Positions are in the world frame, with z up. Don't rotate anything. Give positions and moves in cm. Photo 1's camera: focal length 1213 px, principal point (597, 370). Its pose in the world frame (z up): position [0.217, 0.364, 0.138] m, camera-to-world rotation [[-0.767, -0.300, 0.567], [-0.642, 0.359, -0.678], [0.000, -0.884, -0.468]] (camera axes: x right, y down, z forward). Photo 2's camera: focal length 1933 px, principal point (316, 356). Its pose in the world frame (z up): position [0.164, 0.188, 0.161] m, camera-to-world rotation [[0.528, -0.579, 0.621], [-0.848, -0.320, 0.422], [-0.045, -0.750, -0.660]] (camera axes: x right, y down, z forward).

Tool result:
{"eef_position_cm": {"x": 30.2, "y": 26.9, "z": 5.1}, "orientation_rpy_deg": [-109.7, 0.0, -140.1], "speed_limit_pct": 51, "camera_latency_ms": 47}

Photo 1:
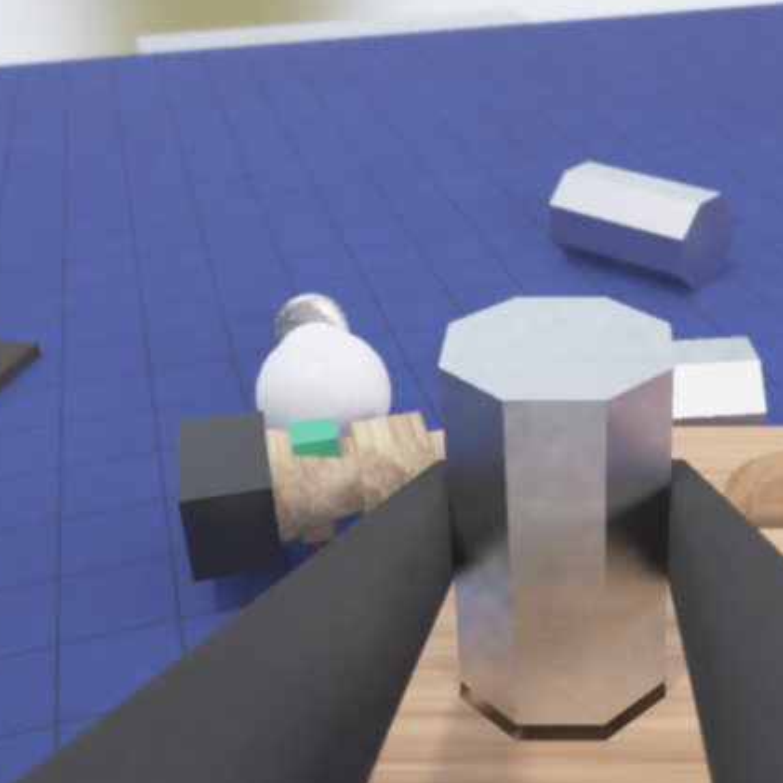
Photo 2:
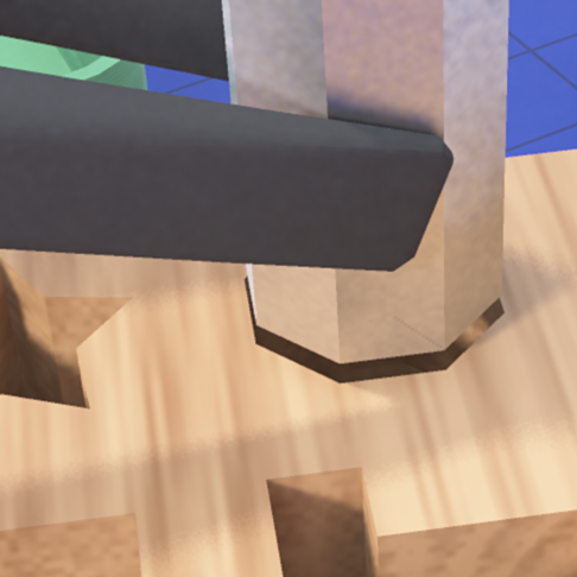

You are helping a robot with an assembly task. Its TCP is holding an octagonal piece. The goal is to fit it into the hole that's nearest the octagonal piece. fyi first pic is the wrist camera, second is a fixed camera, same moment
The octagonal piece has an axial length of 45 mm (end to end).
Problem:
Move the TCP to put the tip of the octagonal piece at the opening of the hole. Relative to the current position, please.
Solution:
{"x": 0.0, "y": 0.0, "z": -0.2}
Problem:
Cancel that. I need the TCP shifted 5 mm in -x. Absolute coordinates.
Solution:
{"x": 29.7, "y": 26.9, "z": 5.1}
